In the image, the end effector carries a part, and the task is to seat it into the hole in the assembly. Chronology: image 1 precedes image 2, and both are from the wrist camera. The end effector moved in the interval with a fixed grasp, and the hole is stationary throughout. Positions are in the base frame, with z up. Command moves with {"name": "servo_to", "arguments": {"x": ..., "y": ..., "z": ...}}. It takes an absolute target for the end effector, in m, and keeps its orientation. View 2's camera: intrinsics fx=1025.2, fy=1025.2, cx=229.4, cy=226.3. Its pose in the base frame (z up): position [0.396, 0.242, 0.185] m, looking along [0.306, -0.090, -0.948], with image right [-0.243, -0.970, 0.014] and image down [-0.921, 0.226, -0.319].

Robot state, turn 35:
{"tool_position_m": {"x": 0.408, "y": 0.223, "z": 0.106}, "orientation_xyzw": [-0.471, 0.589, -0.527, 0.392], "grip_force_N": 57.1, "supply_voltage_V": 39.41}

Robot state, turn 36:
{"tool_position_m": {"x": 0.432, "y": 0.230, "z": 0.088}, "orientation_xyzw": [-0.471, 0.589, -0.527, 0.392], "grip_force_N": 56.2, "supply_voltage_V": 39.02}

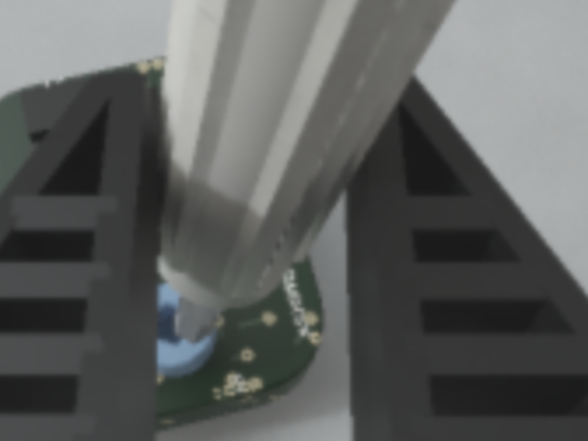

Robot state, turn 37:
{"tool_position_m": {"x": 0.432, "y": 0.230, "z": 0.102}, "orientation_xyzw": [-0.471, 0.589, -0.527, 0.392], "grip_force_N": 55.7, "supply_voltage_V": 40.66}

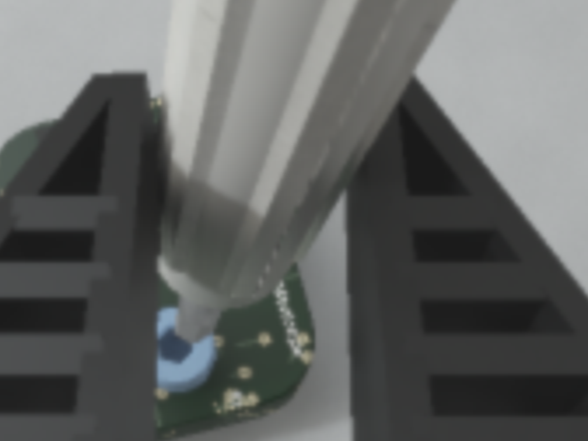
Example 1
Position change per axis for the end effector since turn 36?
{"x": 0.000, "y": 0.000, "z": 0.014}
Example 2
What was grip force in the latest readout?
55.7 N
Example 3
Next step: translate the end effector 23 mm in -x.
{"name": "servo_to", "arguments": {"x": 0.409, "y": 0.230, "z": 0.102}}
